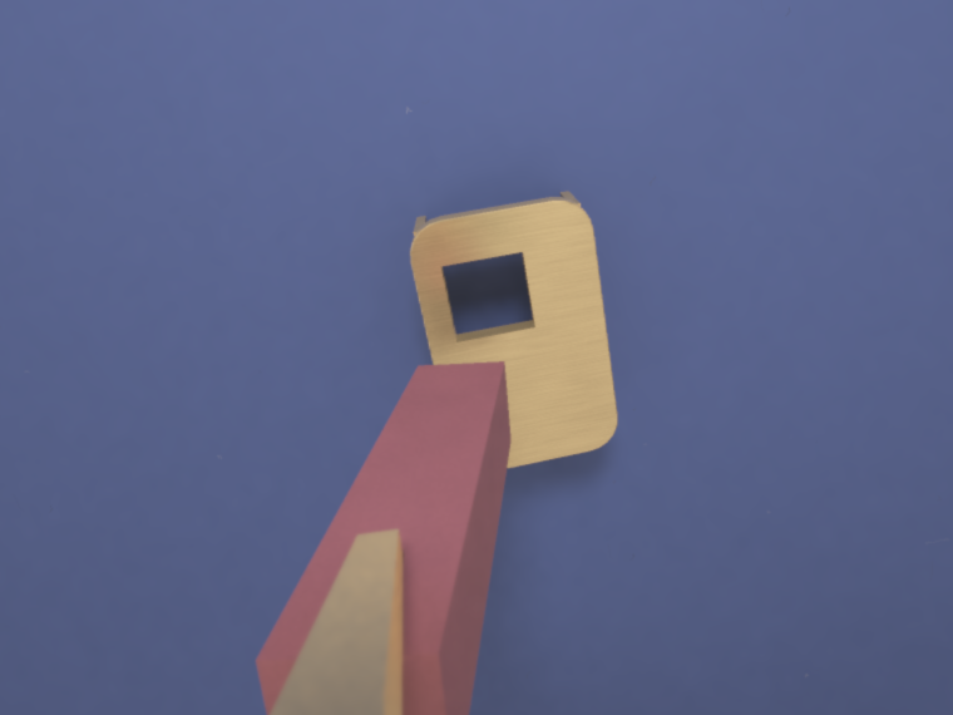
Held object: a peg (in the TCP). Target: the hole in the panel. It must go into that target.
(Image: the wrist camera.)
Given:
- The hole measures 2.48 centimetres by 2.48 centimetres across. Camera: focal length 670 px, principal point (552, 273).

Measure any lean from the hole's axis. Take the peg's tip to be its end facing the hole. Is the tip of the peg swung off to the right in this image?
Yes.

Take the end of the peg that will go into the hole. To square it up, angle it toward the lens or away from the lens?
Toward the lens

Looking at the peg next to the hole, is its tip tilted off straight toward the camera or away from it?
Its tip is tilted off away from the camera.

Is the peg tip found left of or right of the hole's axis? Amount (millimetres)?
Left, 10 mm

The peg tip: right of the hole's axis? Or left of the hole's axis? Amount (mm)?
Left, 10 mm

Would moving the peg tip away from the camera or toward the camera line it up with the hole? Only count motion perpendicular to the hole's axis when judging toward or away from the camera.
Toward

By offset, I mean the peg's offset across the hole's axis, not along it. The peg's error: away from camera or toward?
Away from the camera.

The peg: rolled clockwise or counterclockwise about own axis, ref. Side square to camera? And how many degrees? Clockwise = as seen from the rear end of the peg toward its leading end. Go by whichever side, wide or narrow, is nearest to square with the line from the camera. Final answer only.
Counterclockwise, 22°

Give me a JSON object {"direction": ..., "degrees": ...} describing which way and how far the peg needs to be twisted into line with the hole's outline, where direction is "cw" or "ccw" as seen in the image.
{"direction": "ccw", "degrees": 5}

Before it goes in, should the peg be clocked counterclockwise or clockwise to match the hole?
counterclockwise
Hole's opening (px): (489, 297)
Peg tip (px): (465, 403)
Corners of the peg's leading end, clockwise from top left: (418, 365), (504, 361), (511, 440), (427, 444)
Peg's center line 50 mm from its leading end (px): (428, 516)
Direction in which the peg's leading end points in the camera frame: [0.01, -0.25, 0.97]
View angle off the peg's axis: 27°
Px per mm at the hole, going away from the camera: 3.1
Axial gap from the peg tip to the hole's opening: 32 mm
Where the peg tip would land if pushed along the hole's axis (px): (463, 354)
